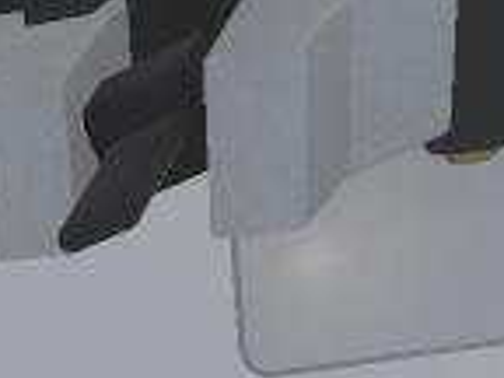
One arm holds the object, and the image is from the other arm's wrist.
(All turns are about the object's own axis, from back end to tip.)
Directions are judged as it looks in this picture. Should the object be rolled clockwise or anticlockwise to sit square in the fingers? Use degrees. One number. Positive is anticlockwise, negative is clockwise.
-18
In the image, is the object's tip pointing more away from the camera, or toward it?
toward
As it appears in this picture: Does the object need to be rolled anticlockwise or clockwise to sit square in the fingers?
clockwise
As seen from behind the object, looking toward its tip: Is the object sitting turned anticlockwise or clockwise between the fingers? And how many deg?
18° clockwise
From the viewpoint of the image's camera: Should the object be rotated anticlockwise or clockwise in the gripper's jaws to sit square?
clockwise
